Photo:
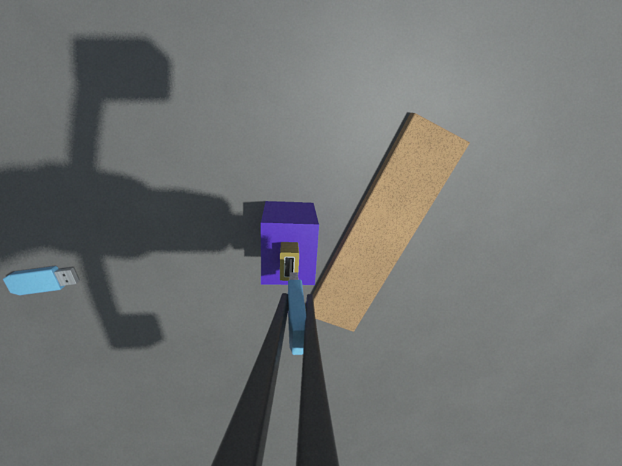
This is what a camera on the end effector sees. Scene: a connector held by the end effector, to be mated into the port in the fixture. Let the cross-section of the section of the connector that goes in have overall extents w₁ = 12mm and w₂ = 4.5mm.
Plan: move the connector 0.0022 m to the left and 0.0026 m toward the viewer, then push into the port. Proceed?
Yes. It's already straight, so go ahead.
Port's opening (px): (289, 267)
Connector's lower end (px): (293, 281)
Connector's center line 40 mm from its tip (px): (297, 329)
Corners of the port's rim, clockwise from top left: (285, 257), (294, 257), (293, 276), (284, 276)
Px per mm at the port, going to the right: 1.7
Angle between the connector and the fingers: 9°
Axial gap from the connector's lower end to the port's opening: 0.0123 m
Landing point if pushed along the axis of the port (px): (293, 270)
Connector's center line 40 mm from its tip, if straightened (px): (295, 329)
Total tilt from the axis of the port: 2°
